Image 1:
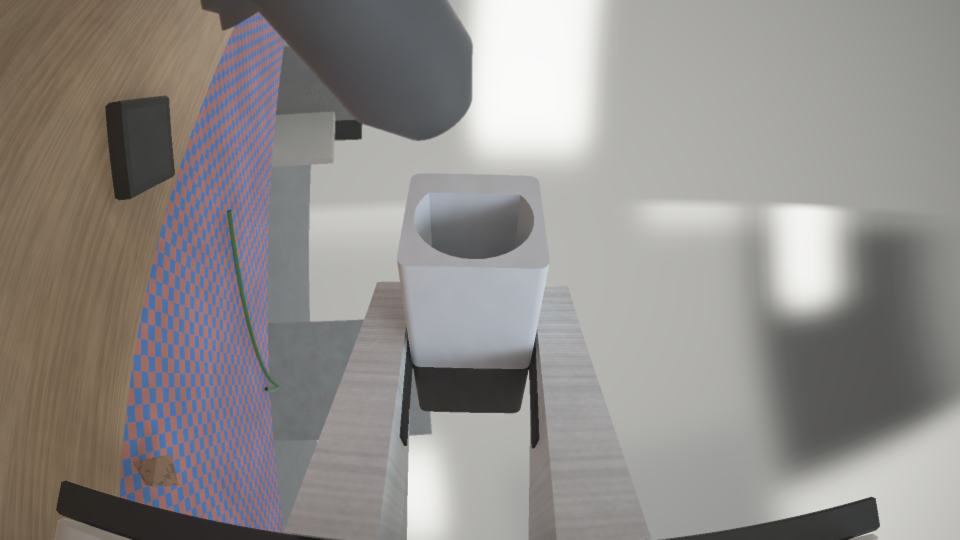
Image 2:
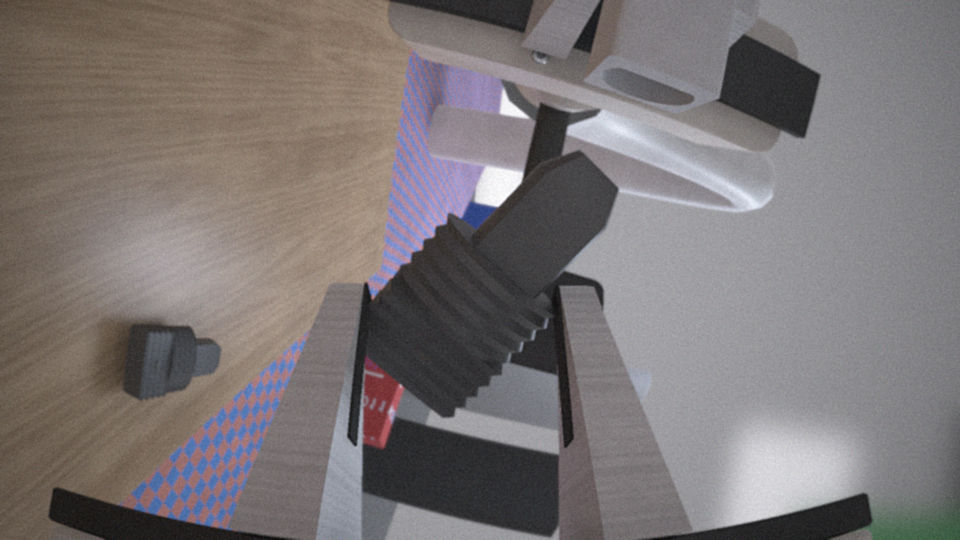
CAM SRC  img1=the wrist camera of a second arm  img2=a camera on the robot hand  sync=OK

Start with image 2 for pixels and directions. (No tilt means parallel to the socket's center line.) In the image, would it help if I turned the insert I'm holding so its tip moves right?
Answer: No
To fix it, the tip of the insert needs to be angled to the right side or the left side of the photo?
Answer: It needs to be angled to the left side.
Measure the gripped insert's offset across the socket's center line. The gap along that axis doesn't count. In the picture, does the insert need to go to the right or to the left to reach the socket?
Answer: It needs to go to the right.
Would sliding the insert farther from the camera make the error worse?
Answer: No
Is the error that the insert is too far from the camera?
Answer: No
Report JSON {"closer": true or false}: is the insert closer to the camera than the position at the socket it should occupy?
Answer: {"closer": true}
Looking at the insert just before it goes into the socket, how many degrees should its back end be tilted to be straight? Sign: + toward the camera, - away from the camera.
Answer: +3°
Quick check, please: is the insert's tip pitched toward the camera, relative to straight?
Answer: Yes
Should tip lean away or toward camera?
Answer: away
